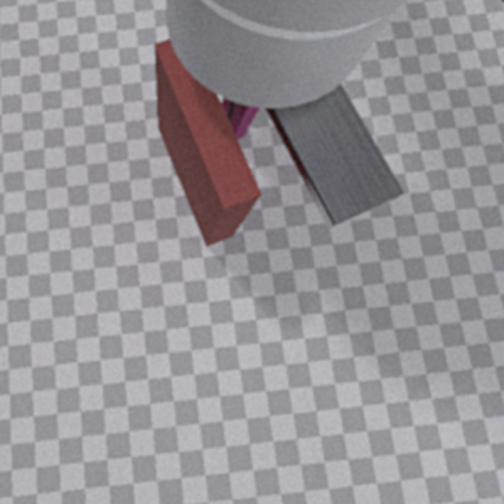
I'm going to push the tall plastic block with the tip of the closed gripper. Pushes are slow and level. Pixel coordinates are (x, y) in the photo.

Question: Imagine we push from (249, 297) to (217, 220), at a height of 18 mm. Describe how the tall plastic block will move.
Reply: It slides along with almost no turn.
